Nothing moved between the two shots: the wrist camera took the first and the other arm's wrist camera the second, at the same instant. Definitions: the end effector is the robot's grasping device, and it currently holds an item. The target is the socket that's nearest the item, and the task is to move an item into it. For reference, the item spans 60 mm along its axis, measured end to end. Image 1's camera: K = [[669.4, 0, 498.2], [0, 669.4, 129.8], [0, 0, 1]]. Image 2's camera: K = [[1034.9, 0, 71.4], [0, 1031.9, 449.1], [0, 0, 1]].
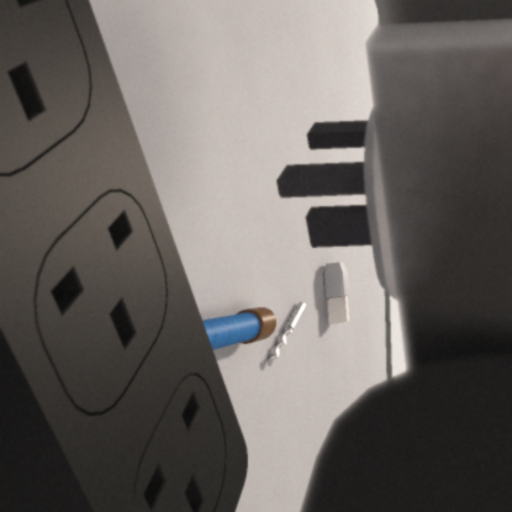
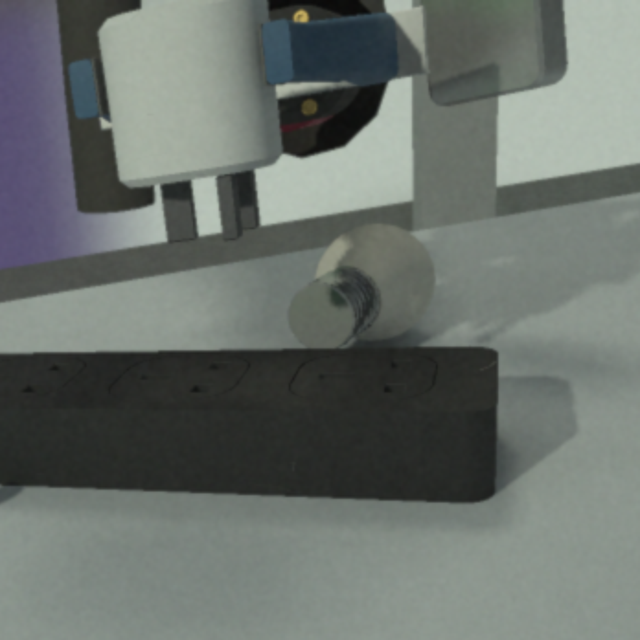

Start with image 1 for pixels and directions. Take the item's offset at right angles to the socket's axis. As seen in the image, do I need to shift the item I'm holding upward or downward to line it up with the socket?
downward
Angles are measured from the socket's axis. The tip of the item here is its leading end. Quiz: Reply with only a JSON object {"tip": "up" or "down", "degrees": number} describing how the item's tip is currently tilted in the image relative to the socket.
{"tip": "up", "degrees": 5}
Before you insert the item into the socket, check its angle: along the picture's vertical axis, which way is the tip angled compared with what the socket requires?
Up
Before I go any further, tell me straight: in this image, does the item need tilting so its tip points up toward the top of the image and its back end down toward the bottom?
No
